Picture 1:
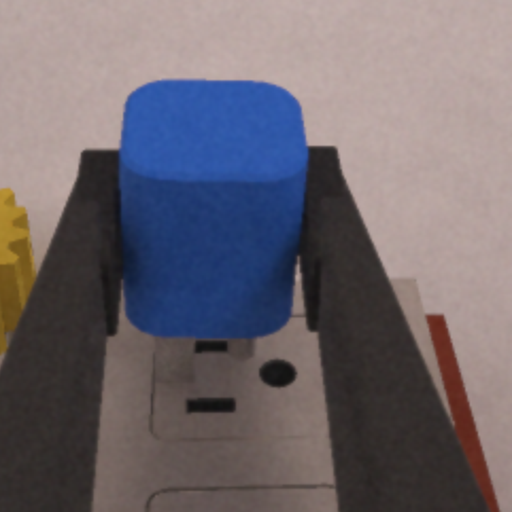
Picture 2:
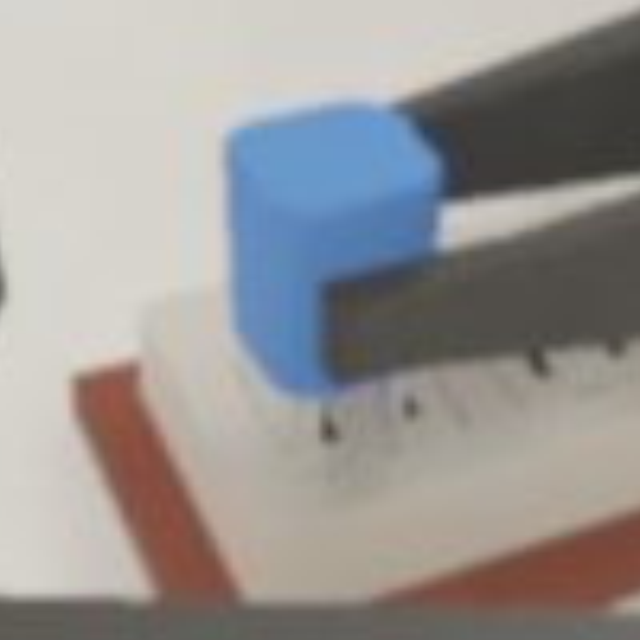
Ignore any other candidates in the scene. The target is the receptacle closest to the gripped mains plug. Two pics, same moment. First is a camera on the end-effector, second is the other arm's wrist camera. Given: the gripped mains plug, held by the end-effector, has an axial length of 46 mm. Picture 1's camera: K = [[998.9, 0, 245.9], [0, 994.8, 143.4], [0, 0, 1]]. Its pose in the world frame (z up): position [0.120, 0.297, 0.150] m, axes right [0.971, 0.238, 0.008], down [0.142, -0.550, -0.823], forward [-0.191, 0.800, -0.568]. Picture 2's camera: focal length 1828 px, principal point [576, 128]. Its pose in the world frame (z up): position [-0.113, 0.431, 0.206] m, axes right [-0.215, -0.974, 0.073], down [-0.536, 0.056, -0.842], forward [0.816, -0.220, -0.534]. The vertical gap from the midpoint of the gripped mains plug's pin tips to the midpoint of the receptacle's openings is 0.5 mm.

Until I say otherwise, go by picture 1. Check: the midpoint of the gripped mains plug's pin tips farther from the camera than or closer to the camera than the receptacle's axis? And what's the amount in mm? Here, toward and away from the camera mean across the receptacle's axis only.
4.5 mm farther
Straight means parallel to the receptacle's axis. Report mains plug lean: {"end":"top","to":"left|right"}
{"end":"top","to":"right"}
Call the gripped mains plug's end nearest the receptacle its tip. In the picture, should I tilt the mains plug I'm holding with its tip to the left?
No
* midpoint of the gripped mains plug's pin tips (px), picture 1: [205, 351]
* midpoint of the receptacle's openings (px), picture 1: [241, 373]
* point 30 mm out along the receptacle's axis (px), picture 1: [243, 232]
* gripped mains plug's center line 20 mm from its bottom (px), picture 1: [209, 261]
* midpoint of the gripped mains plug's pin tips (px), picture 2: [335, 422]
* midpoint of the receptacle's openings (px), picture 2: [349, 391]
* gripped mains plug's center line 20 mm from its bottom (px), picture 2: [333, 309]
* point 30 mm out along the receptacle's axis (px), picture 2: [350, 226]
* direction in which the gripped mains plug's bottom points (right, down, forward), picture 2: [-0.05, 0.86, 0.51]
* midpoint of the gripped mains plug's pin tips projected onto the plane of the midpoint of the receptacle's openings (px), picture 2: [335, 424]
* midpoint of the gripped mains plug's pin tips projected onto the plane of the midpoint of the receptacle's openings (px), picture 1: [205, 353]
